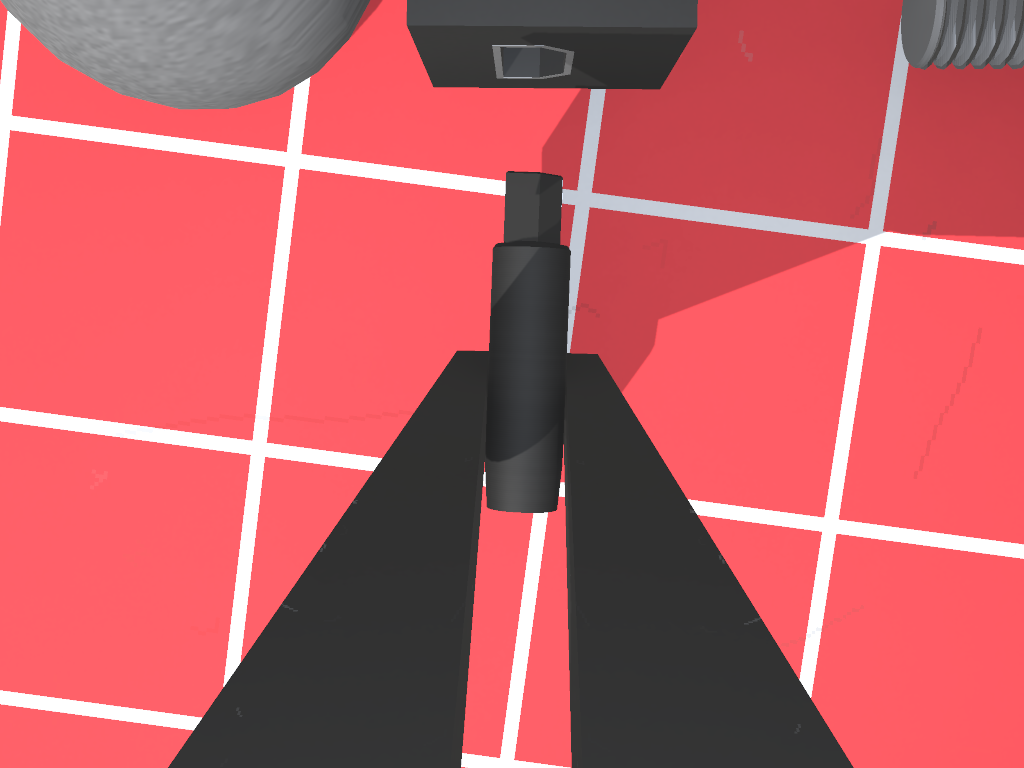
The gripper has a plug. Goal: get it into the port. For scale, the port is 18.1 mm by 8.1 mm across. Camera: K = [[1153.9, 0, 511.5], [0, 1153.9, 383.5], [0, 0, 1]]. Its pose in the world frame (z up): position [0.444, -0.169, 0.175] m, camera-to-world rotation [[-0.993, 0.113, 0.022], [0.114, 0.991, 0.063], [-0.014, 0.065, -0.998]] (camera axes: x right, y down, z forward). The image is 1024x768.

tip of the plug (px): [534, 181]
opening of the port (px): [533, 63]
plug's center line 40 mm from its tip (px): [523, 474]
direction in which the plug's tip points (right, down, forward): [0.04, -1.00, -0.04]
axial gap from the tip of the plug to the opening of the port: 14.0 mm
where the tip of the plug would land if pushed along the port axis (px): [535, 76]

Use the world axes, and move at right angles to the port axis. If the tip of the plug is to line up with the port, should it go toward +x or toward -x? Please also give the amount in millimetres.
+x, 0.3 mm

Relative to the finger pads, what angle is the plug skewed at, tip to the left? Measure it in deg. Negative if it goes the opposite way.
-0.7

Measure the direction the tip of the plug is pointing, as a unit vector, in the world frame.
[-0.15, -0.99, -0.03]

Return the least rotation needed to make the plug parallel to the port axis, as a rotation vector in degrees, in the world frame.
[-2, 0, 1]

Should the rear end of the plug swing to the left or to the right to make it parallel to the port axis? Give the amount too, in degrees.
right, 1.5 deg

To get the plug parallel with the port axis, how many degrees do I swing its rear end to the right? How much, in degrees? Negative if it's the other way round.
1.5

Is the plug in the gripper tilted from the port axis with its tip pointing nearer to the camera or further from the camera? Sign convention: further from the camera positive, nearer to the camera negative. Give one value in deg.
1.8

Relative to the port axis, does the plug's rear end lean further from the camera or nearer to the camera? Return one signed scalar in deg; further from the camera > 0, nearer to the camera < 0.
-1.8

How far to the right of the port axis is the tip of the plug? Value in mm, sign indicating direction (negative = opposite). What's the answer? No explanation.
0.3

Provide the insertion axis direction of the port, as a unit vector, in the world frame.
[-0.13, -0.99, 0.00]

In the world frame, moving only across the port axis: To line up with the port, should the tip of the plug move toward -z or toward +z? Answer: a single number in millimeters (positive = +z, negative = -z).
8.4

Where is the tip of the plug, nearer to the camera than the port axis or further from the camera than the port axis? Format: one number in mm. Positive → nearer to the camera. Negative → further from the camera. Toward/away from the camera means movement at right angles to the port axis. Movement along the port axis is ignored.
-8.4

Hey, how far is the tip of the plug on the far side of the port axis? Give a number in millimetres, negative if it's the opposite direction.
8.4
